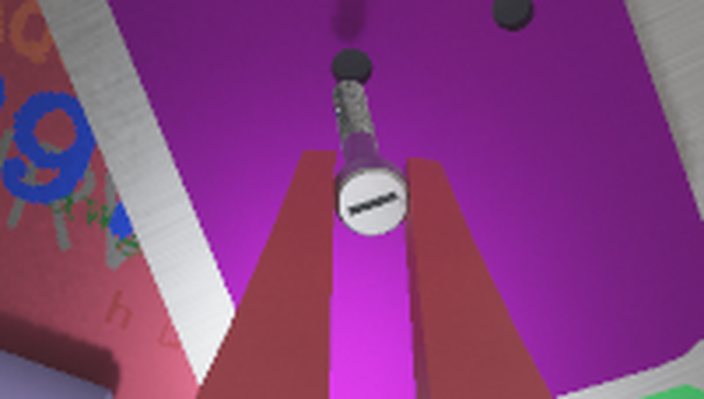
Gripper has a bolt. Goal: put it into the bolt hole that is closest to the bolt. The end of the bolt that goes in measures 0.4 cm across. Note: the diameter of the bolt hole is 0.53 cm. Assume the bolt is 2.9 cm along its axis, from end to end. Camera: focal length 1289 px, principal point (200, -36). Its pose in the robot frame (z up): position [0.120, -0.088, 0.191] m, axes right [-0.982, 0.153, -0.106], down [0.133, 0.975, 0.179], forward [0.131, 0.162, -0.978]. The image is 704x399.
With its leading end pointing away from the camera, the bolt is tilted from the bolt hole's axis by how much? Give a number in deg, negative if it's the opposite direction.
-6
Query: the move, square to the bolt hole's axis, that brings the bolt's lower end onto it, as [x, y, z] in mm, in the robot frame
[-0.6, -0.5, 0.0]
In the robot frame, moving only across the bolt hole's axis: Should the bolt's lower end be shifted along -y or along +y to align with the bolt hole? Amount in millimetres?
-y, 0.5 mm
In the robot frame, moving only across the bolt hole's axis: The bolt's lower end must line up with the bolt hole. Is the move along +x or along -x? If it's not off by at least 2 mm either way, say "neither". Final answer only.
neither
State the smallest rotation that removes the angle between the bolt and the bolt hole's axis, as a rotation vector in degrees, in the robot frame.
[7, 4, 0]
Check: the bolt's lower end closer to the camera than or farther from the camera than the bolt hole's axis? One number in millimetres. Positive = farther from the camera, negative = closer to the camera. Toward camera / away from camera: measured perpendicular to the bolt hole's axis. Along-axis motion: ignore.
0.6
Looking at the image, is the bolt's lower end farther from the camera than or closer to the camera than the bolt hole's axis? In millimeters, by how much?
Farther, 0.6 mm
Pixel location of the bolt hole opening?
(351, 68)
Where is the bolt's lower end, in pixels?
(348, 94)
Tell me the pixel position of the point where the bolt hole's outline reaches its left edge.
(331, 68)
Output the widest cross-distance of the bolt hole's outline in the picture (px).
41 px
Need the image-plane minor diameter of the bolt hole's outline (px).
39 px
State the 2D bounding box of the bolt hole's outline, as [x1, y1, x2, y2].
[331, 48, 372, 88]
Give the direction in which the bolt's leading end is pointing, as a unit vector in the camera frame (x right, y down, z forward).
[0.02, -0.28, 0.96]
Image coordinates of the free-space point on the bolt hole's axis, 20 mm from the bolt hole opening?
(353, 113)
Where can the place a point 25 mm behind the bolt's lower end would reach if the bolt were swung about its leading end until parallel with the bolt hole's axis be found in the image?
(349, 162)
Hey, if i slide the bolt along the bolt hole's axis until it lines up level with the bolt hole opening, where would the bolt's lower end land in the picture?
(347, 72)
